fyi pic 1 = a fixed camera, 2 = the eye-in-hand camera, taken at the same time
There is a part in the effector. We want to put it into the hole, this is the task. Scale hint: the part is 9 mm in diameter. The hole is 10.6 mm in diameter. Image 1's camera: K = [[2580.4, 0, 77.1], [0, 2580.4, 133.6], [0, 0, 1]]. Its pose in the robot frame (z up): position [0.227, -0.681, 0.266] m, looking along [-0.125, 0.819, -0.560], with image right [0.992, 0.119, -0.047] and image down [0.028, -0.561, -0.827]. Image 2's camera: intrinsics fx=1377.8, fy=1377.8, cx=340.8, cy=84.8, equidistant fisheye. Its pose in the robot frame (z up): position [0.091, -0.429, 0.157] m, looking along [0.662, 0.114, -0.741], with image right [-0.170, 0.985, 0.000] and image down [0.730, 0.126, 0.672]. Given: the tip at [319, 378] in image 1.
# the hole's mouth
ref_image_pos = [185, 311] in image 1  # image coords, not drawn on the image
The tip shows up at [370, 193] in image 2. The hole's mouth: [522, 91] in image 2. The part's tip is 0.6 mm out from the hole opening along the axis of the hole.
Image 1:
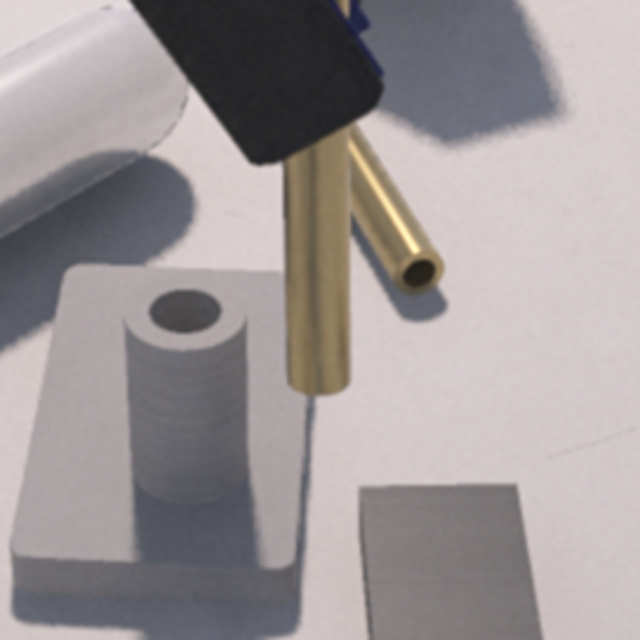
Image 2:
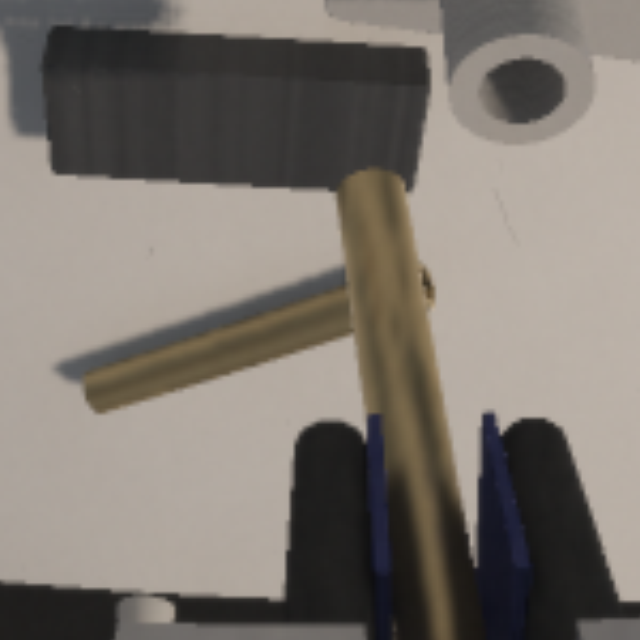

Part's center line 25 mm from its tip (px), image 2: [395, 350]
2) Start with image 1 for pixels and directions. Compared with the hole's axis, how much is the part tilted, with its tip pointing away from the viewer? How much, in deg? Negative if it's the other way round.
-6
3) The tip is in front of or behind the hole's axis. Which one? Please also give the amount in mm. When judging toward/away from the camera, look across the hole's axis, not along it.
16.1 mm in front
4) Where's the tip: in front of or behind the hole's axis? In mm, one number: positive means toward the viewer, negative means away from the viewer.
16.1
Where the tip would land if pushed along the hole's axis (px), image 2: [370, 190]
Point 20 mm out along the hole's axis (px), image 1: [181, 198]
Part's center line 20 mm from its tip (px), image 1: [317, 254]
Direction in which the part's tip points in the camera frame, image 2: [-0.10, -0.66, 0.74]
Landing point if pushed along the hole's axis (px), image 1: [319, 381]
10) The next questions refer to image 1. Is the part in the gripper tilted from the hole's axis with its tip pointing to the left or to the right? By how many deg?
1° right
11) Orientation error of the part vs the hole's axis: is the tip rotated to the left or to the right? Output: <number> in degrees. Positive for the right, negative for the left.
1
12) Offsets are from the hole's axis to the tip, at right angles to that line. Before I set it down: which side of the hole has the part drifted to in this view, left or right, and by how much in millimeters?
Right, 18.7 millimeters
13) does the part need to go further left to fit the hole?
yes
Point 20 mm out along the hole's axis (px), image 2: [539, 215]
